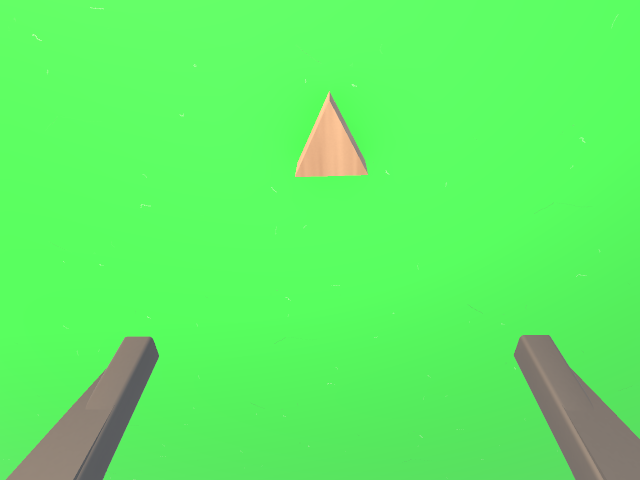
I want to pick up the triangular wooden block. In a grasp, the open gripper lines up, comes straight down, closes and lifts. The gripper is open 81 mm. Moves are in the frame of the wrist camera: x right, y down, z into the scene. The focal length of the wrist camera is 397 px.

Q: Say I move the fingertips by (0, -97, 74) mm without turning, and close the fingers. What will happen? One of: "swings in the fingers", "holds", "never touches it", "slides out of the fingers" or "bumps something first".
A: never touches it

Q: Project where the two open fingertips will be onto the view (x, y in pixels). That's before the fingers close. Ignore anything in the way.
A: (231, 64) and (427, 59)

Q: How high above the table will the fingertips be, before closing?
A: 3 mm
